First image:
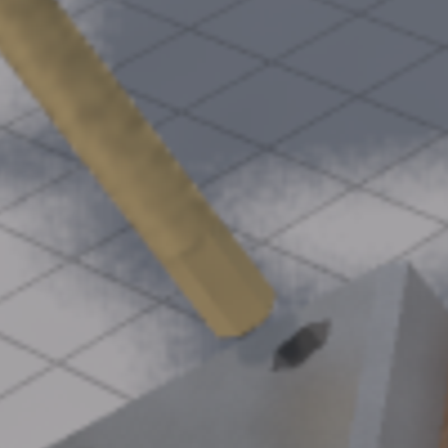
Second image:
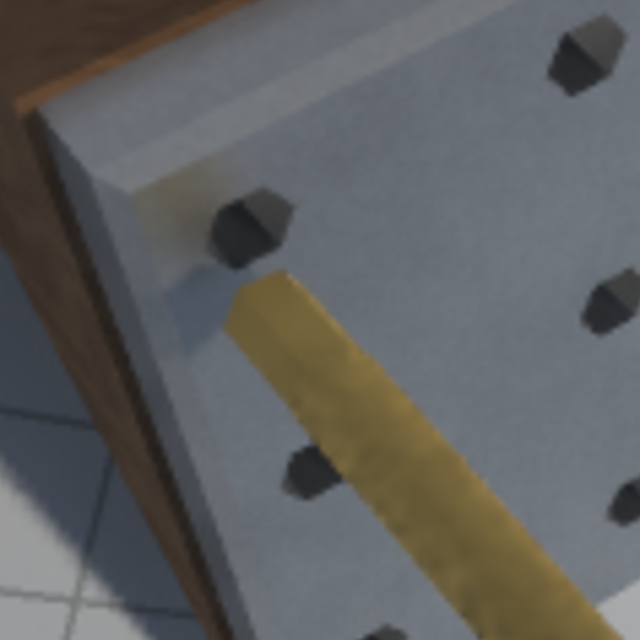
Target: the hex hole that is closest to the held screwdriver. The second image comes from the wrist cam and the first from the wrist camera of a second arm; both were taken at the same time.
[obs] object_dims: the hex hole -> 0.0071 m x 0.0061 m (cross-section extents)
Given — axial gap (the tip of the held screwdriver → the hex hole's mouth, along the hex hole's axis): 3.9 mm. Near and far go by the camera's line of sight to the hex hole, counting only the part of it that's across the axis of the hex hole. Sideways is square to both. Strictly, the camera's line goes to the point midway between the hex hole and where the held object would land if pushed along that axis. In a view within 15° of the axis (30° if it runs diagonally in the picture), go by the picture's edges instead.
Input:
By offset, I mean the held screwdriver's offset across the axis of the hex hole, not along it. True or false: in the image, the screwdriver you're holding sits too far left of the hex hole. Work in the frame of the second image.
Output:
True

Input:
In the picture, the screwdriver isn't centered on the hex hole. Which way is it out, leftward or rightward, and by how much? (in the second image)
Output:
Leftward, 2.6 mm

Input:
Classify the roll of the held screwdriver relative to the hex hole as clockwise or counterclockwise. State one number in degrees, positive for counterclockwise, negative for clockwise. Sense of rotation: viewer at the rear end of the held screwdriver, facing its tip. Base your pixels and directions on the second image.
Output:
-5

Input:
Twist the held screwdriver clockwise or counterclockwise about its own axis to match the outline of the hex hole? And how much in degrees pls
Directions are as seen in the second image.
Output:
5° counterclockwise

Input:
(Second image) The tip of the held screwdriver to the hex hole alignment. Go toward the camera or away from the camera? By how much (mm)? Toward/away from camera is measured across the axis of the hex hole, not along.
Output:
2.5 mm toward

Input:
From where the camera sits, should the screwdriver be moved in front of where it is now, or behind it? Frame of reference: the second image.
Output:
in front

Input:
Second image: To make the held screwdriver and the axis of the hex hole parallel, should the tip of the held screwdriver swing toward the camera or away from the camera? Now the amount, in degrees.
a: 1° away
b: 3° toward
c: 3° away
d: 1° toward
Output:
b

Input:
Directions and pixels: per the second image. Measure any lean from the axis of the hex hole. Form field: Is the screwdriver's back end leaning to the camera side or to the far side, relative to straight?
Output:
The back end leans 3° to the camera side.

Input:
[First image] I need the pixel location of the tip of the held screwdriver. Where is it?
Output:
[249, 318]

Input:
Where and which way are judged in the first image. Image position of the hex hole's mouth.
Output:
[301, 345]

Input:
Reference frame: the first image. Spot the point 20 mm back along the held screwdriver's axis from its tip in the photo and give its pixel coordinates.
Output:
[118, 144]

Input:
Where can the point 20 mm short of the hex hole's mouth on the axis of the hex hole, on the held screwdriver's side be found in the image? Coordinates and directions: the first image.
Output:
[161, 178]

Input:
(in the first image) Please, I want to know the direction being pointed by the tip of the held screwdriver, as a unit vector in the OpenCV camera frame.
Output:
[0.47, 0.69, 0.55]

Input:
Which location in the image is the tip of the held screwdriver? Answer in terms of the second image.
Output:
[263, 305]

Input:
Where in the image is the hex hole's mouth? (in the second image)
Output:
[249, 229]

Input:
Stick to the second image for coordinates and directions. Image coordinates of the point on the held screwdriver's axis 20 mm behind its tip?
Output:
[415, 482]

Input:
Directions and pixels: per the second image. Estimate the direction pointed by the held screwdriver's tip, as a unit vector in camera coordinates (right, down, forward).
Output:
[-0.59, -0.61, 0.53]

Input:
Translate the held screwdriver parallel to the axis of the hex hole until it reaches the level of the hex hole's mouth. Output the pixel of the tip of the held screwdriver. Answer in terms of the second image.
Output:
[235, 272]

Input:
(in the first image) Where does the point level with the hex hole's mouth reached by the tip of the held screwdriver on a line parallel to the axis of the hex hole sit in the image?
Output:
[275, 349]
